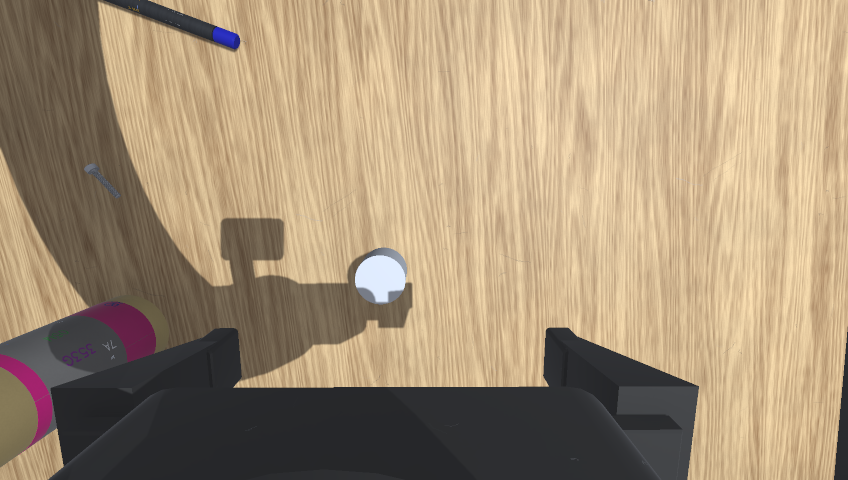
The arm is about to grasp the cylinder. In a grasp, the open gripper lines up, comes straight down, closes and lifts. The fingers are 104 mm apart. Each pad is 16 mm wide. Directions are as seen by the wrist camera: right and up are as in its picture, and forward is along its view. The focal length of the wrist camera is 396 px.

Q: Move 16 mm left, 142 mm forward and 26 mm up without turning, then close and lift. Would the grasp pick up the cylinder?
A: Yes.
